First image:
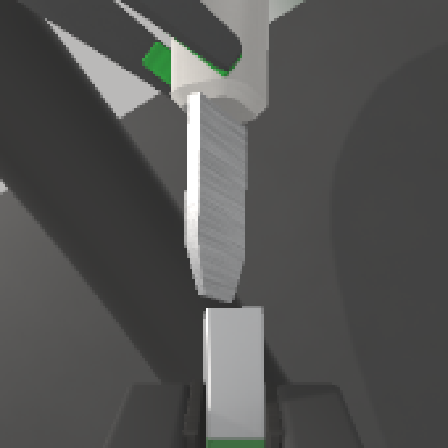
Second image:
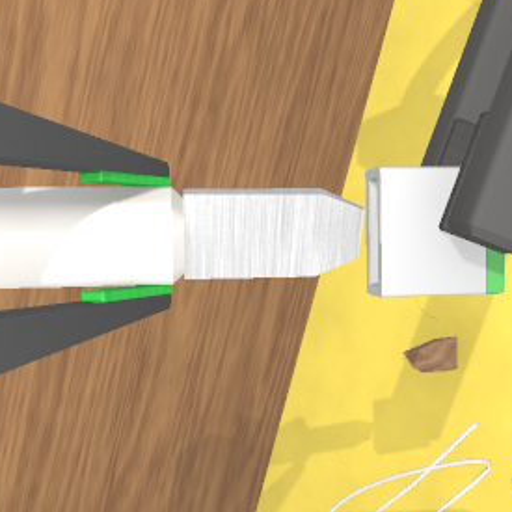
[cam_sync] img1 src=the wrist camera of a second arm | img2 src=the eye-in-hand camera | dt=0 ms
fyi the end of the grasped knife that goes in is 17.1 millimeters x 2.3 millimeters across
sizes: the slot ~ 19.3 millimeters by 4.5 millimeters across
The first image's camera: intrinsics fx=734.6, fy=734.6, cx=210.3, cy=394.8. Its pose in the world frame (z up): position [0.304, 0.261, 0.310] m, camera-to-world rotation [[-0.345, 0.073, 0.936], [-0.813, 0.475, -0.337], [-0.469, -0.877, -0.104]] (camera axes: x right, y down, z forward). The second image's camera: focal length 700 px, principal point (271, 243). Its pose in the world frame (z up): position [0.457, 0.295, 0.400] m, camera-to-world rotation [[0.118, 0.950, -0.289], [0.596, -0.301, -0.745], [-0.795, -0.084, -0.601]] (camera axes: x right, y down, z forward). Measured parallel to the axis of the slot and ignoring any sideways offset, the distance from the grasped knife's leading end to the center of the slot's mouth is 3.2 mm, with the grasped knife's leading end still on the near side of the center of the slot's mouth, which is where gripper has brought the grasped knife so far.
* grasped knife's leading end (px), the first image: (215, 299)
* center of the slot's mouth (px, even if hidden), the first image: (229, 317)
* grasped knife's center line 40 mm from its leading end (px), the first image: (220, 66)
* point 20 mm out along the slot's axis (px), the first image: (227, 200)
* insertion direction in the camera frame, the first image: [0.02, 1.00, -0.02]
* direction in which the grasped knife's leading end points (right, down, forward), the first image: [-0.02, 1.00, -0.02]
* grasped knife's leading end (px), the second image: (360, 233)
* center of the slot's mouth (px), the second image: (373, 232)
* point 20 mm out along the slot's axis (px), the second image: (267, 233)
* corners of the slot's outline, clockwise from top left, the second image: (368, 181), (376, 179), (377, 284), (370, 283)
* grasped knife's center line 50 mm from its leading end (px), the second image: (78, 236)
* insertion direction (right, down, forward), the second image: [0.99, -0.02, 0.17]
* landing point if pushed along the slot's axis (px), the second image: (377, 232)
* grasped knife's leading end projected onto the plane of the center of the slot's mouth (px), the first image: (215, 317)

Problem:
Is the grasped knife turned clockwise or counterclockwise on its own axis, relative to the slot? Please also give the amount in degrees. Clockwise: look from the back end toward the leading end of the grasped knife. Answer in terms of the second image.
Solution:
clockwise, 30°

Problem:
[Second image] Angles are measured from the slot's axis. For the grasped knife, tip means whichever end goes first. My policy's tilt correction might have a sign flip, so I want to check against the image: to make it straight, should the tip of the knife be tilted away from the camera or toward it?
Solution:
The tip should be tilted away from the camera.

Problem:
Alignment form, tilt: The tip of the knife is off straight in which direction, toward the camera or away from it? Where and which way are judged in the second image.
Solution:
The tip is off straight by 2° toward the camera.

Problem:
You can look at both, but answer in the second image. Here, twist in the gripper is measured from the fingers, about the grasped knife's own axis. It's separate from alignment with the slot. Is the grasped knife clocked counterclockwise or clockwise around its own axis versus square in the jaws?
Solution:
clockwise

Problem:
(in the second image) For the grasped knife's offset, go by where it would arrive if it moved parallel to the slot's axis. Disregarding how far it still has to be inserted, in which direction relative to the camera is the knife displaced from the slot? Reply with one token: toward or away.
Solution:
toward

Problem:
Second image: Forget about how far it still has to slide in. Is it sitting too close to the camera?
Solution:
Yes

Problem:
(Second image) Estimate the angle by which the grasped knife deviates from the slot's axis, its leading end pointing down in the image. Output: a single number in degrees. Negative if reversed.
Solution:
0

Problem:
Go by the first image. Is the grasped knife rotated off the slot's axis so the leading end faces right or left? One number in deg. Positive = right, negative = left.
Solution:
-2
